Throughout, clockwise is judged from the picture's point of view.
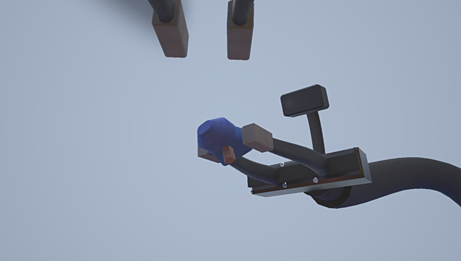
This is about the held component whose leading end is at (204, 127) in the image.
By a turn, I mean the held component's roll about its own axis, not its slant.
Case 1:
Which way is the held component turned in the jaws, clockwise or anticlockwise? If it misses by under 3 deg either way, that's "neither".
anticlockwise
